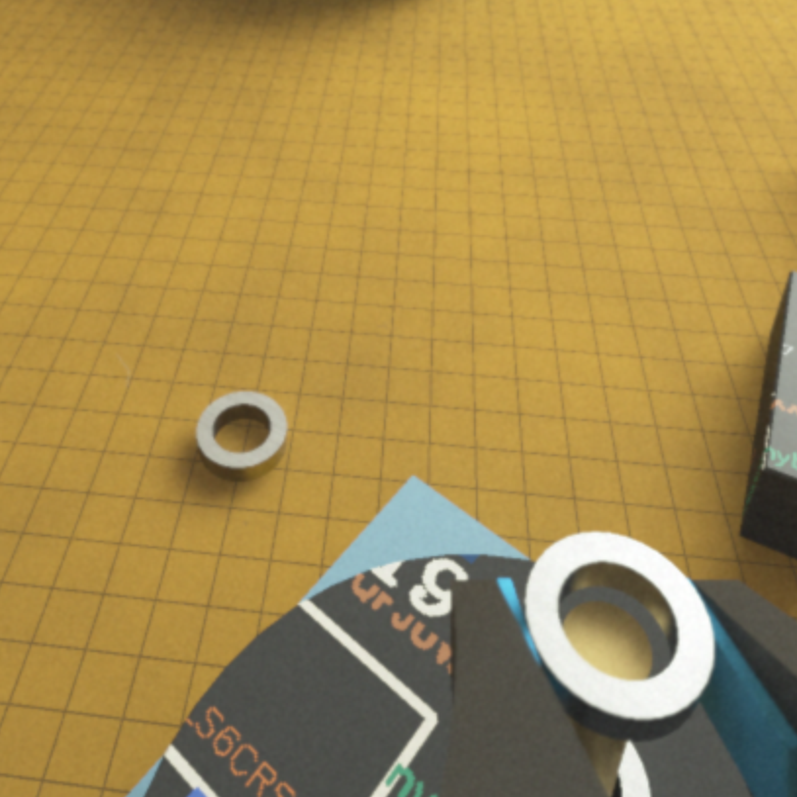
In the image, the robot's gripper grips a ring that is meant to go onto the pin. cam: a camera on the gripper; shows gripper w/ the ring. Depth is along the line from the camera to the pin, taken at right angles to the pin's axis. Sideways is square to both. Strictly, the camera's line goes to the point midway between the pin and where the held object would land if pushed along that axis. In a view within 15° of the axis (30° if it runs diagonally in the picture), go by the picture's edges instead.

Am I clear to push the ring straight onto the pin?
Yes. It's lined up and straight, so slide it straight on.
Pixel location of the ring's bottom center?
x=610, y=643
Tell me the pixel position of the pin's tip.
x=606, y=645
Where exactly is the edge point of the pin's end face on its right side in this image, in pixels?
x=651, y=667
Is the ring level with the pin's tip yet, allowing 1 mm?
yes
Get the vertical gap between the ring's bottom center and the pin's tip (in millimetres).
0.2
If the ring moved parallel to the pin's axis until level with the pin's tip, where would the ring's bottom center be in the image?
x=610, y=644
